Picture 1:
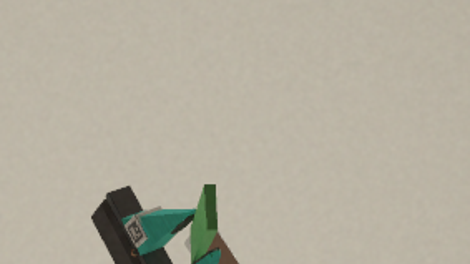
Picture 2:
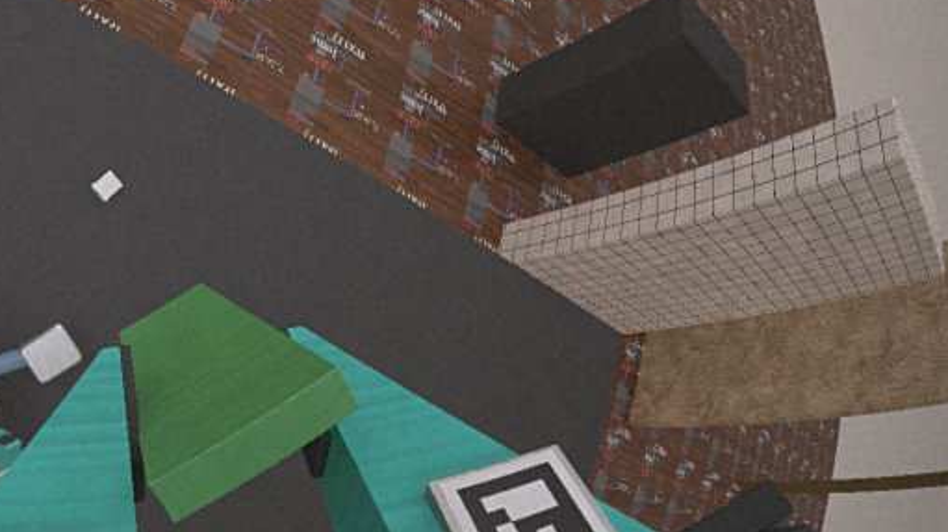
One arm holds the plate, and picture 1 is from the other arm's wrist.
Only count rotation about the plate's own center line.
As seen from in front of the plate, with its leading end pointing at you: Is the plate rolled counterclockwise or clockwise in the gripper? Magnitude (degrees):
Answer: Clockwise, 27°
